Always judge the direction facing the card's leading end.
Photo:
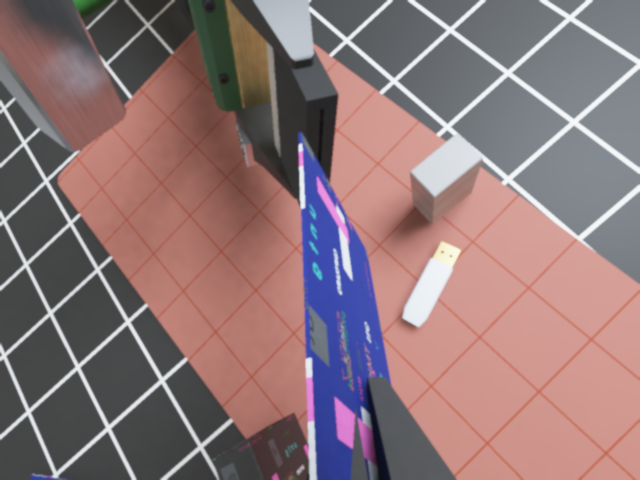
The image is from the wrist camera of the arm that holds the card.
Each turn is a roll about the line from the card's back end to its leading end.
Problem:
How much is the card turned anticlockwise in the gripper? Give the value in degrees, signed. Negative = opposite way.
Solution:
-23
